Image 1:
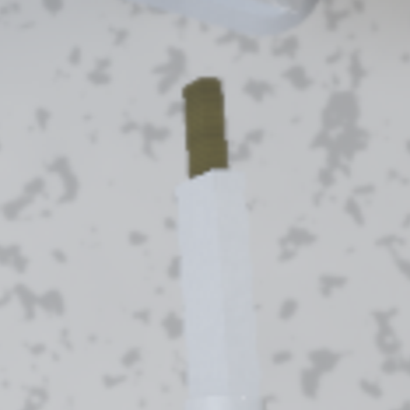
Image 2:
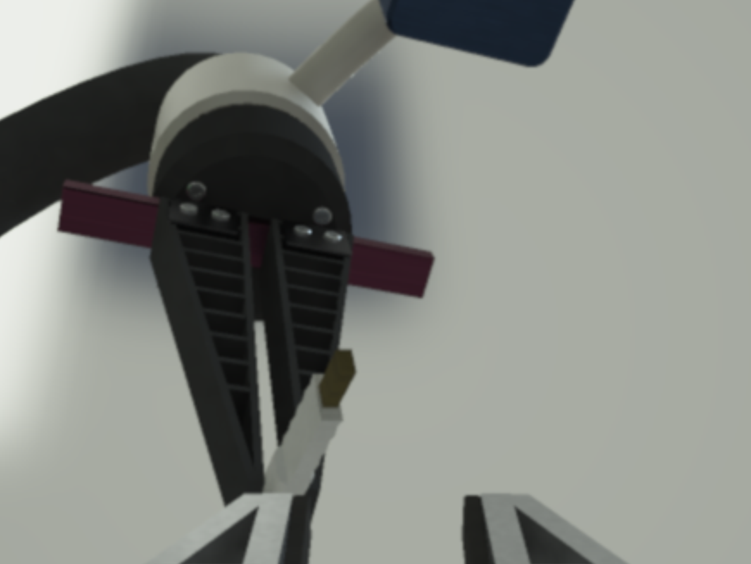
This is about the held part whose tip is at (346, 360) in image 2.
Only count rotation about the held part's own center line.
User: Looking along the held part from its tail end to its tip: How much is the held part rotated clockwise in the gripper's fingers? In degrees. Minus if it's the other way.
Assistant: 11.2
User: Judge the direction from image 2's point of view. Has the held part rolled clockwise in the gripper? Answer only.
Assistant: no
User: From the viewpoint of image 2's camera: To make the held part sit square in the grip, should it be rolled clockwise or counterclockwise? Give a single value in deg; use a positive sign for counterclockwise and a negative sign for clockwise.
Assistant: -11.2
